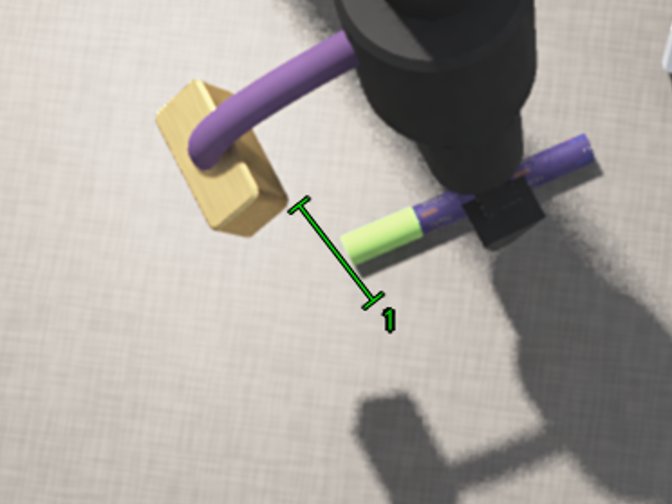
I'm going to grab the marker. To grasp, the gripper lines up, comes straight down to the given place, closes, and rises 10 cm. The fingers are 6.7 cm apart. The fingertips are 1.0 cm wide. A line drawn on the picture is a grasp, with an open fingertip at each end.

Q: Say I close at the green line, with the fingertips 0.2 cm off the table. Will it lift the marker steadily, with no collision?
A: No
